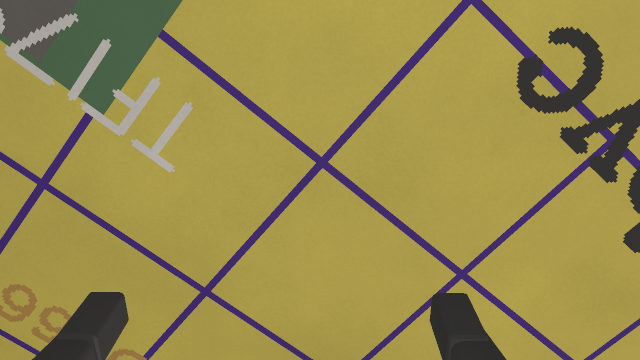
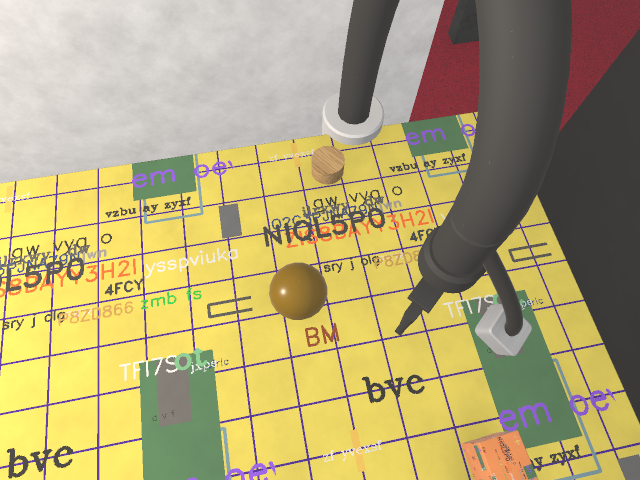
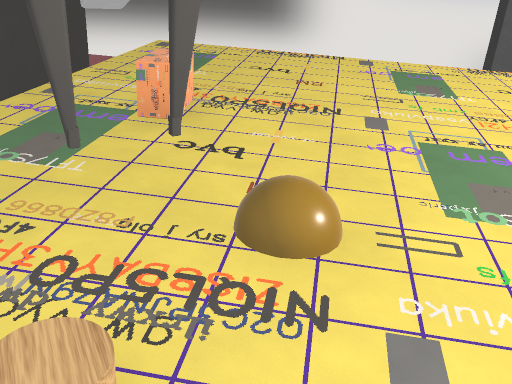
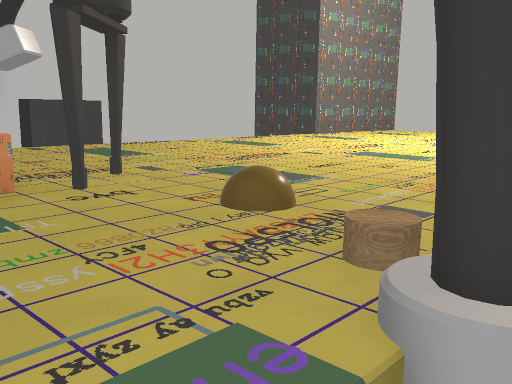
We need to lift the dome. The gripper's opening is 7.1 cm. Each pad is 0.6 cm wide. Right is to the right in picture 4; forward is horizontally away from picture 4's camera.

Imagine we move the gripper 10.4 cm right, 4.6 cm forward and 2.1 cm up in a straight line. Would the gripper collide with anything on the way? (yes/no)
no
